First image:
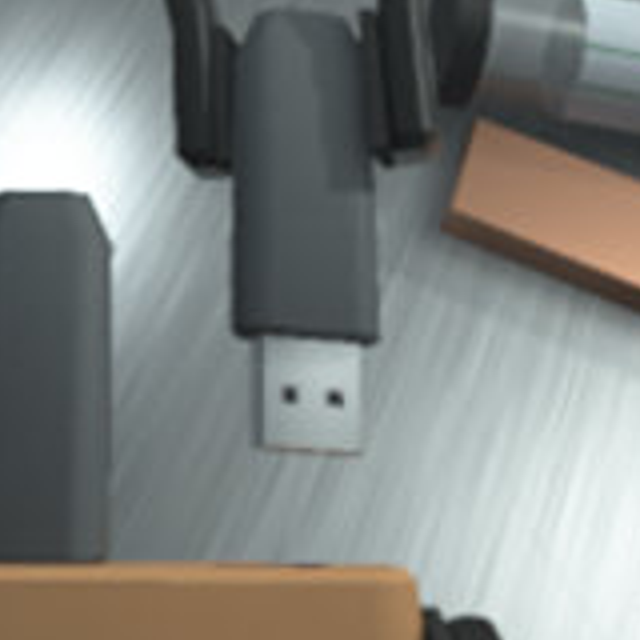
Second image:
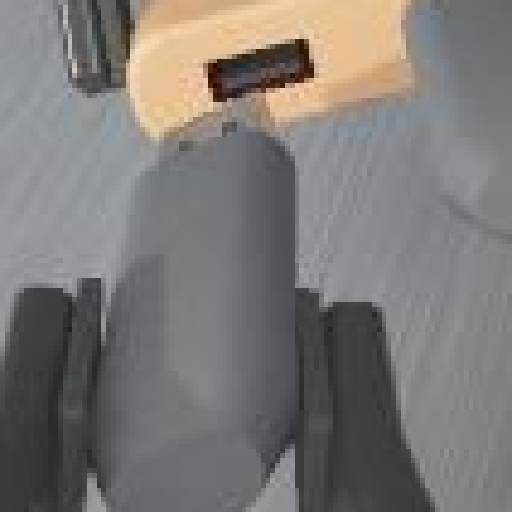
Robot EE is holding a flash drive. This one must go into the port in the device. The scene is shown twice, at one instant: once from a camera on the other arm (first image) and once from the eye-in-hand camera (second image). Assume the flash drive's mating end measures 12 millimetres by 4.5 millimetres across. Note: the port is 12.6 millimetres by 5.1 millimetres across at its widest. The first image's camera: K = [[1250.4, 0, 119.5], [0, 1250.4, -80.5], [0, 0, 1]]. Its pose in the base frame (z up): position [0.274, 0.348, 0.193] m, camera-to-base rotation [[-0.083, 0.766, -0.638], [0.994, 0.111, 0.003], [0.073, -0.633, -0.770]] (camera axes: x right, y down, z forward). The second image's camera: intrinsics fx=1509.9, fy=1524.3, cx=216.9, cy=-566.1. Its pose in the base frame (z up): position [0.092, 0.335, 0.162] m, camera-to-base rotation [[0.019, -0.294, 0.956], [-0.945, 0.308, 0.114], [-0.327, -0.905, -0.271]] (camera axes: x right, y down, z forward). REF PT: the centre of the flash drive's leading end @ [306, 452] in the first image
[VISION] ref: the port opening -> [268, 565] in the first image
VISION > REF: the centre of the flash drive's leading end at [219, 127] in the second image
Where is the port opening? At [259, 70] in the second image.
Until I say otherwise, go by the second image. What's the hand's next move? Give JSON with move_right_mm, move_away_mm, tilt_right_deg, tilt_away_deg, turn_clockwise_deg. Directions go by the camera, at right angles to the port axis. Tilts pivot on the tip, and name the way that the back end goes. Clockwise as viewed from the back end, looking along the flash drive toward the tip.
{"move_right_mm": 4.6, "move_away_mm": -1.2, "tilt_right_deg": 2, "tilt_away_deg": -2, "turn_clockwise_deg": 11}
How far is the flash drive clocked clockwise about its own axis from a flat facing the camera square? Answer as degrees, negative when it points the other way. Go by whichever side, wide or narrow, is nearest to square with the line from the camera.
-31
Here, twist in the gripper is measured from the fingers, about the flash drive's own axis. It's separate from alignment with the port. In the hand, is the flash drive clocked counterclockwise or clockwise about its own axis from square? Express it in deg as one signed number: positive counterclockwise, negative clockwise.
29
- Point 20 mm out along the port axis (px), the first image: [261, 370]
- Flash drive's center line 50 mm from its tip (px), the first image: [301, 35]
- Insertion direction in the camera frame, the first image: [-0.01, 0.91, -0.42]
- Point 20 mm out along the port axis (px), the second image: [262, 156]
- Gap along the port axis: 11.3 mm
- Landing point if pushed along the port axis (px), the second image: [220, 80]
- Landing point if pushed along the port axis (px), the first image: [312, 566]
